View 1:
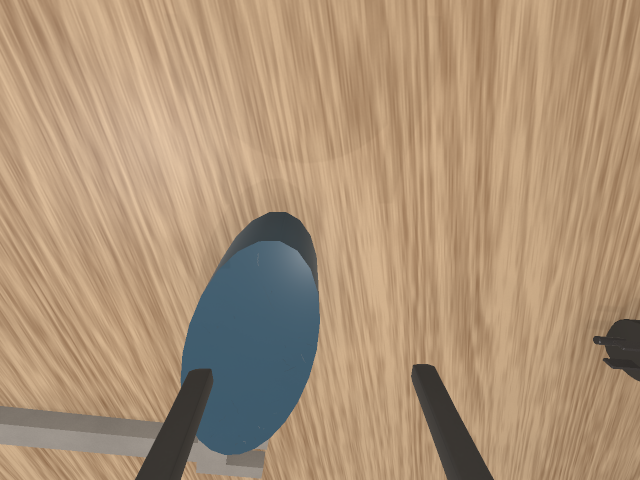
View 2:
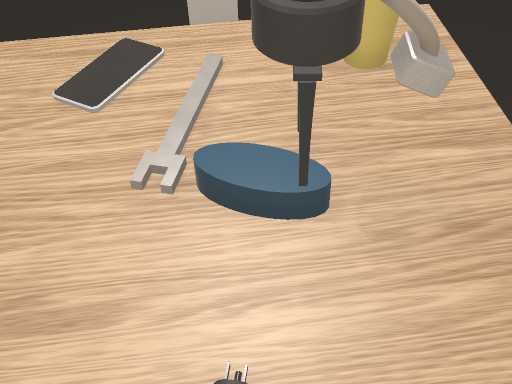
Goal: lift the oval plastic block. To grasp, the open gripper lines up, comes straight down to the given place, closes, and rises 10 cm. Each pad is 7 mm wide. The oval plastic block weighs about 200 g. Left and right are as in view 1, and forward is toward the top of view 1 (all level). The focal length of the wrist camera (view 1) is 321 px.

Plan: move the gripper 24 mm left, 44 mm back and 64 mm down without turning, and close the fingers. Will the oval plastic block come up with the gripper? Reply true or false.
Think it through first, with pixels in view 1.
Open fingertips: [212, 344] and [326, 342]
Their height above the table: 12 mm
Way in: a finger hits the oval plastic block at [188, 374].
Answer: false

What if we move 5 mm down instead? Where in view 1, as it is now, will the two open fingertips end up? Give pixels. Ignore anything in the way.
[216, 363] and [407, 359]

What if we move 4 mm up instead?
[208, 386] and [416, 382]
